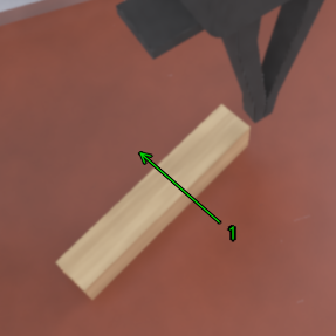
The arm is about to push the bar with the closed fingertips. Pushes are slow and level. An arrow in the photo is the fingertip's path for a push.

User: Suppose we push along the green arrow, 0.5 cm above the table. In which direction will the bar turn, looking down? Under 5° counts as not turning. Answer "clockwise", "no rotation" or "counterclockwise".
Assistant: counterclockwise
